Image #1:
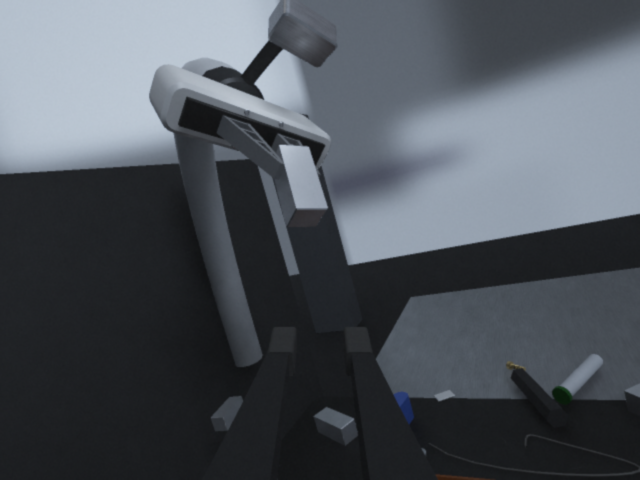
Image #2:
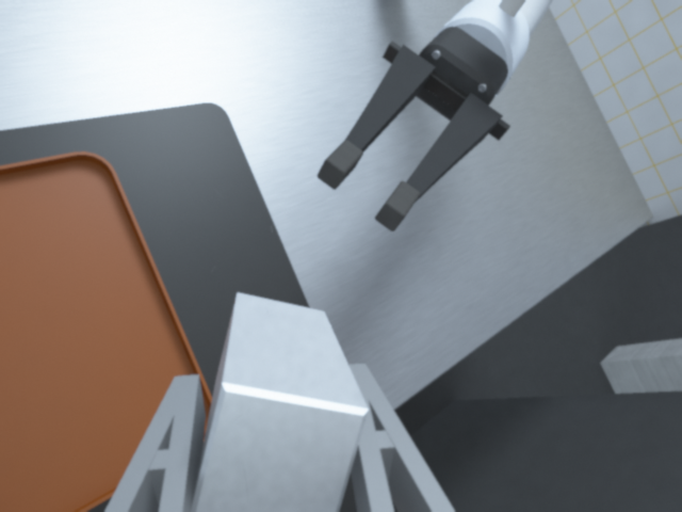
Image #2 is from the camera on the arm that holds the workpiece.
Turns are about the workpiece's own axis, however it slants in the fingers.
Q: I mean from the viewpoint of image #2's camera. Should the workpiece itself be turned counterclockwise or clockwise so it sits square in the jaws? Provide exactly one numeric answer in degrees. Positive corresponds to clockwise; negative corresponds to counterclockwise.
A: -16
